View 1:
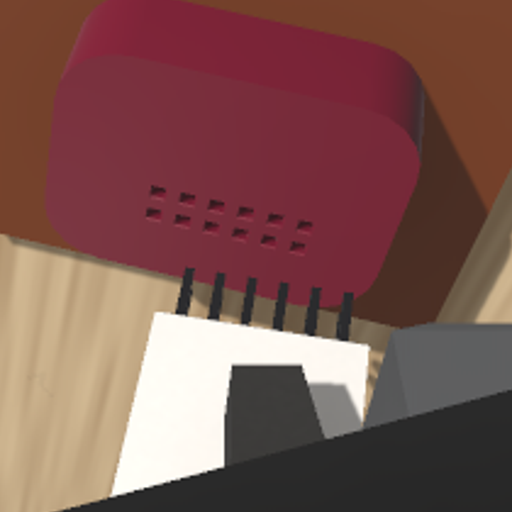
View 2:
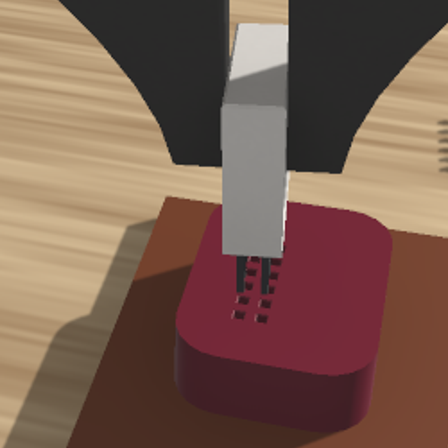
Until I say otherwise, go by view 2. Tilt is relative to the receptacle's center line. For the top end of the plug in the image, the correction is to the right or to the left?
right
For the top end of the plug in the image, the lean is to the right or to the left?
left
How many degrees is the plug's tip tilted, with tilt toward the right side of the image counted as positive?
2°
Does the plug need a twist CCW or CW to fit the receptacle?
It needs a 6° twist CW.
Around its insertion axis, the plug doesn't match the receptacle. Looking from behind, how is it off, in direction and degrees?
Counter-clockwise by 6°
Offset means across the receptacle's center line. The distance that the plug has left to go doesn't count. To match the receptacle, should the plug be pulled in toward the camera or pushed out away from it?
Pushed out
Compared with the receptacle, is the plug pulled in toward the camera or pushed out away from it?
Pulled in
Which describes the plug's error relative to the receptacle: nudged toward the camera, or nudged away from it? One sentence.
It's nudged toward the camera.
